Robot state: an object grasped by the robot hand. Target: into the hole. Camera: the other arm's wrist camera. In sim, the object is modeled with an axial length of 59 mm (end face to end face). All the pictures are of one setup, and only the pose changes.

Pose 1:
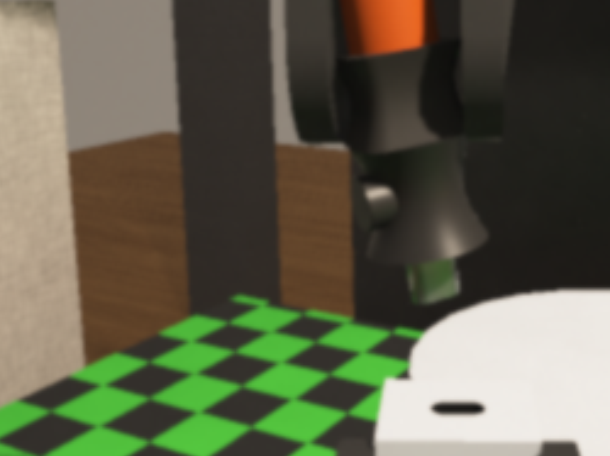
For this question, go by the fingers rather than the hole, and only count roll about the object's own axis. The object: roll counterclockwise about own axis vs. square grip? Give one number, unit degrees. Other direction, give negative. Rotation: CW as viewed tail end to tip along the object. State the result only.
27
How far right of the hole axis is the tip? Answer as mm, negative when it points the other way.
-2.8
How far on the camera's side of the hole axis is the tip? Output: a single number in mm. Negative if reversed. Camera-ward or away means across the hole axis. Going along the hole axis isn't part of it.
-2.1
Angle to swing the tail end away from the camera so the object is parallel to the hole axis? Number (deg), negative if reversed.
0
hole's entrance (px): (458, 408)
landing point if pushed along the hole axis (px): (436, 400)

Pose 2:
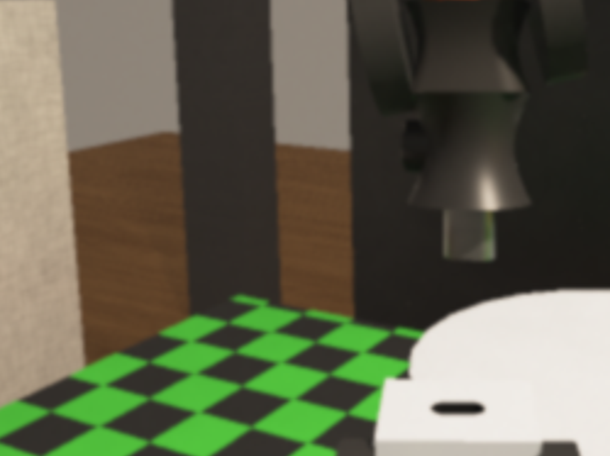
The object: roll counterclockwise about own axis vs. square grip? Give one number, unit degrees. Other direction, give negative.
-11
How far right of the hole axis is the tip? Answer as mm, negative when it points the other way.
1.4
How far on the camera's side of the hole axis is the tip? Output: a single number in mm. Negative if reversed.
-1.8
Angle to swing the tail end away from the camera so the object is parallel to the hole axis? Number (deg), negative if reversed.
-8
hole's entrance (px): (458, 408)
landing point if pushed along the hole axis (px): (468, 401)

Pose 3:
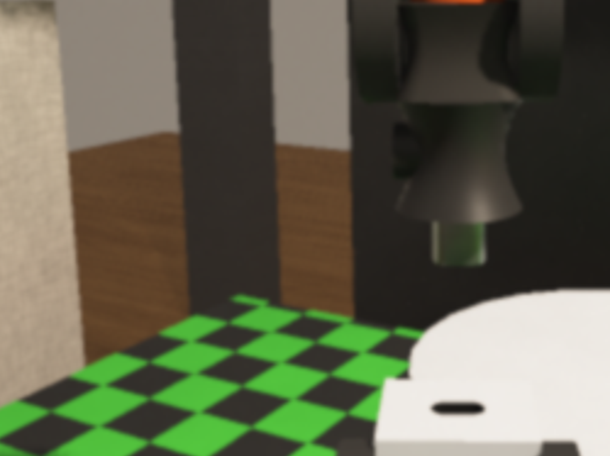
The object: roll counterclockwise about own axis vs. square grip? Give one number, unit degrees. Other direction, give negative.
0
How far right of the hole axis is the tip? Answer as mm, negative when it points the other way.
0.1
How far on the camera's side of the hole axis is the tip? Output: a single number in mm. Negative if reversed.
-0.2
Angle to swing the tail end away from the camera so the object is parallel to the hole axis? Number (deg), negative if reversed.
0
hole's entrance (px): (458, 408)
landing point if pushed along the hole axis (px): (458, 407)

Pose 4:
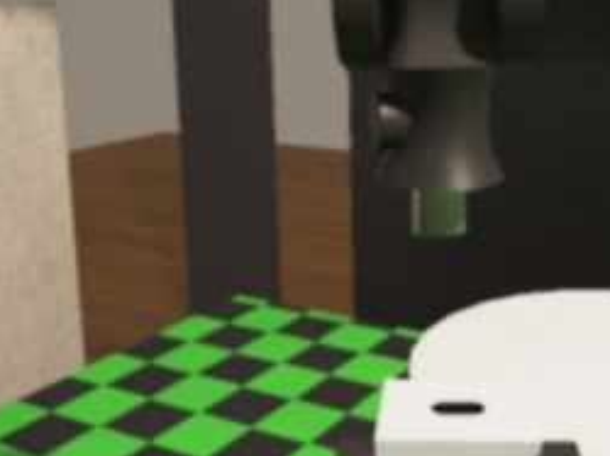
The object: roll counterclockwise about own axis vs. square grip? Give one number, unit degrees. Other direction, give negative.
17
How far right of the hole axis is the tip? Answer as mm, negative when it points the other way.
-2.3
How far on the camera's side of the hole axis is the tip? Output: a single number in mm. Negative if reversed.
1.1
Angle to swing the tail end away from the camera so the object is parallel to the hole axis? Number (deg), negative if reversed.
0
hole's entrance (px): (458, 408)
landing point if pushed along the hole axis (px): (440, 412)

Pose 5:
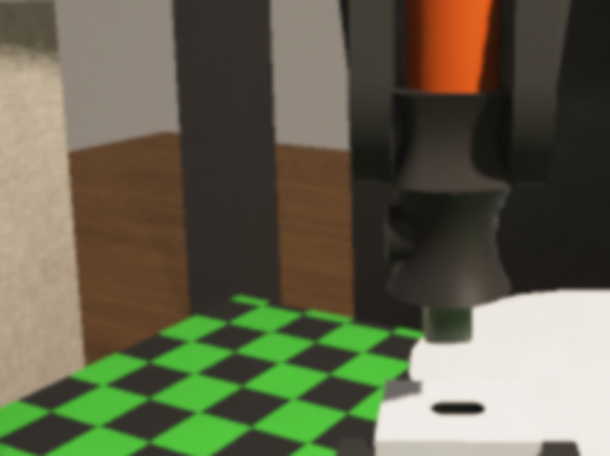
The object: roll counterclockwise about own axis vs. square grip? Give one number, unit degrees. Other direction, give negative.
7
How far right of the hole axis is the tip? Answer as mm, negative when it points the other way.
-1.3
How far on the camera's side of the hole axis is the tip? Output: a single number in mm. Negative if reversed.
0.1
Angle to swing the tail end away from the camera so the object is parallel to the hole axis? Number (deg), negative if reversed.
0
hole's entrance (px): (458, 408)
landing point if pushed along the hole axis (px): (448, 408)

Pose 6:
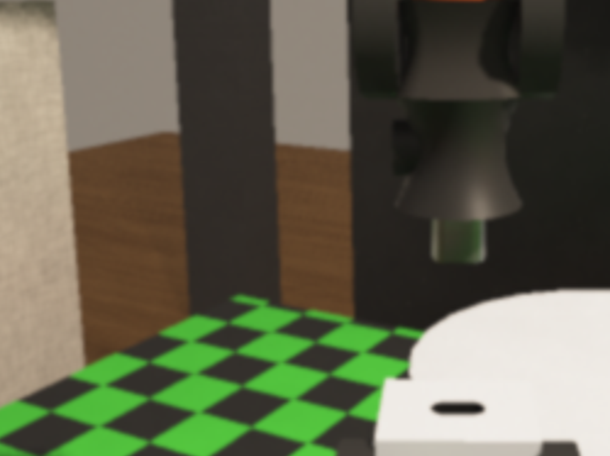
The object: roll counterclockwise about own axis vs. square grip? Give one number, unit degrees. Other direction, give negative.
0
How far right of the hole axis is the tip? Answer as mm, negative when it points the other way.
0.0
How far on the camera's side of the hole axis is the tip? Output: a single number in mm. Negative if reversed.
0.0
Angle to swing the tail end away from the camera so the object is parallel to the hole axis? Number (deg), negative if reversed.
0
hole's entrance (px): (458, 408)
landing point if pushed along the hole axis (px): (458, 408)

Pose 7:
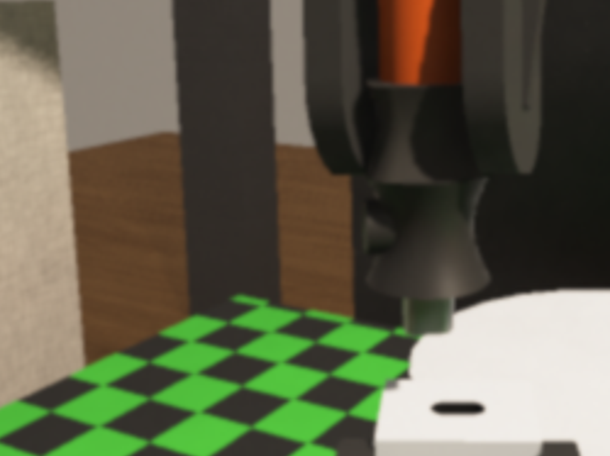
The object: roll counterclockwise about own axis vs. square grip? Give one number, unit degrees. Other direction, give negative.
25
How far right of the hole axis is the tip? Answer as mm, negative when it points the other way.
-3.8
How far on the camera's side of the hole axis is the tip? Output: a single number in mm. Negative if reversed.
-0.8
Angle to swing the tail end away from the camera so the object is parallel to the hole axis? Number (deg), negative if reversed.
0
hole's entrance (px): (458, 408)
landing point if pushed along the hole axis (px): (428, 405)

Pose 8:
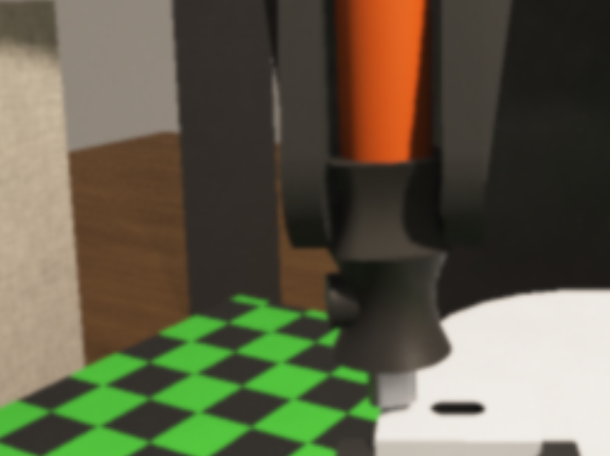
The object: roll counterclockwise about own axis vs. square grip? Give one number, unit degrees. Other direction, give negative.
14
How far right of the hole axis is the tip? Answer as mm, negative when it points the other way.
-8.4
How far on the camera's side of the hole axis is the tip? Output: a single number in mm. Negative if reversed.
0.0
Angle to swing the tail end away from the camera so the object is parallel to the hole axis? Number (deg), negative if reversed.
-1
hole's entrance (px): (458, 408)
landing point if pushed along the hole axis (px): (393, 409)
